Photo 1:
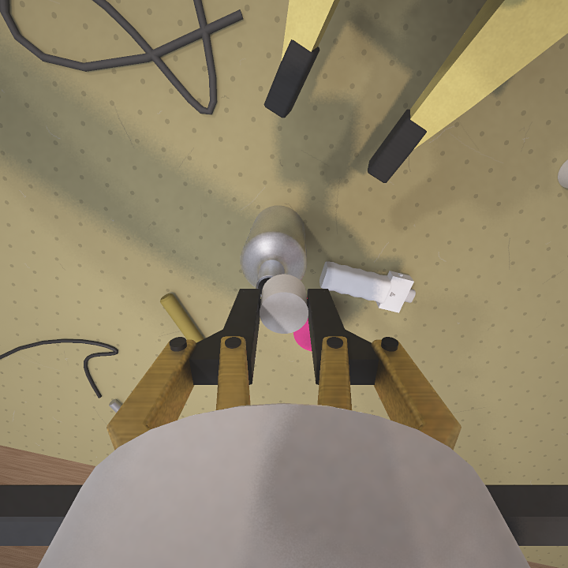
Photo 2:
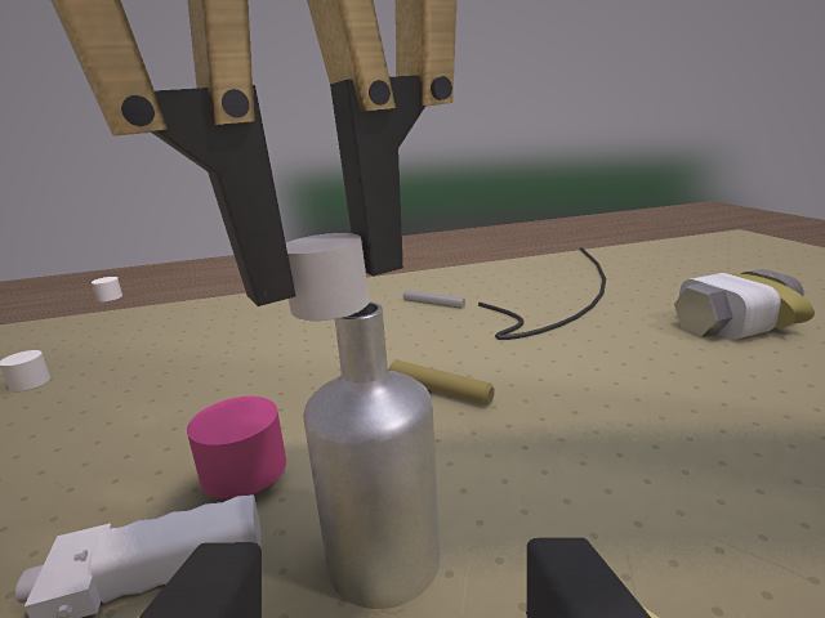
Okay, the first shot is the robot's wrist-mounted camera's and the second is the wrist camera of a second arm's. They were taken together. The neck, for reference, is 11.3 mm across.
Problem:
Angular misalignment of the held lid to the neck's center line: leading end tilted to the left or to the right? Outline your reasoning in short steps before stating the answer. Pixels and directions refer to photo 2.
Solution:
Leading end at x=330, y=306
10 mm back along its center line: x=323, y=264
If it were straight, that would be at x=325, y=263
The difference has a component of 1.8 px to the left
At about 4.6 px/mm, that's 1.8 / 4.6 = 0.4 mm
Its back end leans asin(0.4 / 10) = 2° that way, so its leading end points to the right
So: Right
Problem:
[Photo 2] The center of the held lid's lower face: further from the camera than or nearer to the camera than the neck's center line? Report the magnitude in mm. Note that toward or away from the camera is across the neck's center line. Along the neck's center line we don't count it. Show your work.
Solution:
Photo 2: leading end at x=330, y=306, neck at x=358, y=309
Photo 1: leading end at x=284, y=293, neck at x=269, y=287
Let g be the gap along the axis, d the offset away from photo 2's camera, and s the offset to the right in photo 2
s ≈ -6.2 mm
In photo 2 it looks 1.3 mm out along the axis: 0.94 g + 0.34 d + 0.01 s = 1.3
In photo 1 it looks 1.3 mm out along the axis: 0.46 g + 0.86 d - 0.19 s = 1.3
Solving: g = 1.7 mm, d = -0.8 mm
So: 0.8 mm nearer
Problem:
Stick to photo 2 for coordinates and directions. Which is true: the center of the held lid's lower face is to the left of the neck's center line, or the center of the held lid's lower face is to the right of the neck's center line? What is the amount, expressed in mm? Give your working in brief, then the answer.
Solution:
Leading end at x=330, y=306, neck at x=358, y=309
Gap along the axis ≈ 1.8 mm
Pushed straight on, it lands at x=331, y=313
Its miss has a component of 27.0 px to the left
Scale that way ≈ 4.38 px/mm
Offset = 27.0 / 4.38 = 6.2 mm
So: 6.2 mm left
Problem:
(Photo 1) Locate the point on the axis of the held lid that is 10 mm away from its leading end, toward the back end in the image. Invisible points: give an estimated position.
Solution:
x=284, y=306
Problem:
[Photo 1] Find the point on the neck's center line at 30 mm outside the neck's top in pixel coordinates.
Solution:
x=262, y=330
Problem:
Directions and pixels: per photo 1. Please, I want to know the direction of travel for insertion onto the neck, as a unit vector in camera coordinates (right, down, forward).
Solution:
[0.04, -0.45, 0.89]
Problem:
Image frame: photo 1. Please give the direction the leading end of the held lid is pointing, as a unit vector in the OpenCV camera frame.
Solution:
[0.00, -0.46, 0.89]
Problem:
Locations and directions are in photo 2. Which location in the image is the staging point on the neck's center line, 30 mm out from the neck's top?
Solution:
x=344, y=176
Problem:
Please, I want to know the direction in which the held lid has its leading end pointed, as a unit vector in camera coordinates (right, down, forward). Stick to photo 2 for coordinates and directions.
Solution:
[0.10, 0.93, 0.36]
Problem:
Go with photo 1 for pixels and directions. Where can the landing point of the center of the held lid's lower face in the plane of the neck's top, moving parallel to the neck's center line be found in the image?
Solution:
x=284, y=291
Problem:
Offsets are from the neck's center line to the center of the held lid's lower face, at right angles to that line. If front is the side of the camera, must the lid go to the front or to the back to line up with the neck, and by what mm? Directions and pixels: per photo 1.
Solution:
To the front, 0.9 mm.
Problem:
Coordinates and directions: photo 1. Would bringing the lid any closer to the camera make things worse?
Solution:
No
